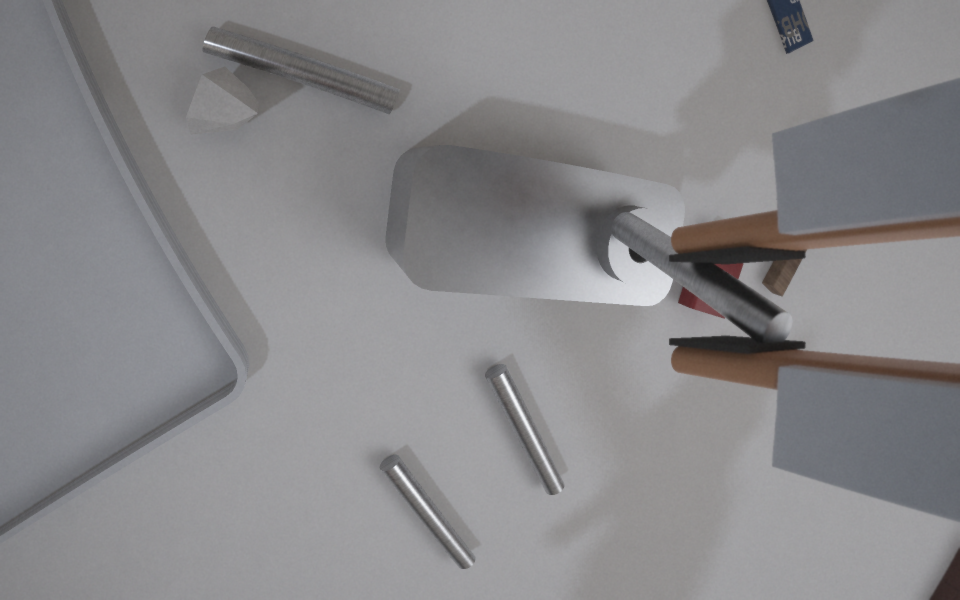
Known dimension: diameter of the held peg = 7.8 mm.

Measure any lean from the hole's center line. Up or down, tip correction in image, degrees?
Down 11°
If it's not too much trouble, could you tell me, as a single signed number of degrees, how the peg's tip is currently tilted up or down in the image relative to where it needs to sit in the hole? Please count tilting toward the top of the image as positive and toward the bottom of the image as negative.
+11°
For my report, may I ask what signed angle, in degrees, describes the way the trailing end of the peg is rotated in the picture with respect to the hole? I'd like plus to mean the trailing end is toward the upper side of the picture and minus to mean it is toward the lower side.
-11°
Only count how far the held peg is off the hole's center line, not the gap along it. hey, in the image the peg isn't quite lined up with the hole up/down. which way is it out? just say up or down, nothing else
up
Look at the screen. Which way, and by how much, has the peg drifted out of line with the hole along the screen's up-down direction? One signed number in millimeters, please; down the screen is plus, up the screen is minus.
-4.1 mm
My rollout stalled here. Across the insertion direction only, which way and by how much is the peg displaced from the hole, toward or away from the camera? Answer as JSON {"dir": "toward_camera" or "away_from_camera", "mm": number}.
{"dir": "toward_camera", "mm": 7.9}
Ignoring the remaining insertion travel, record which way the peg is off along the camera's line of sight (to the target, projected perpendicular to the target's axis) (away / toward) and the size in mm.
Toward, 7.9 mm
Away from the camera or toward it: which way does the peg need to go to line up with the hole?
away
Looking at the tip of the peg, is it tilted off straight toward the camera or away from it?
Toward
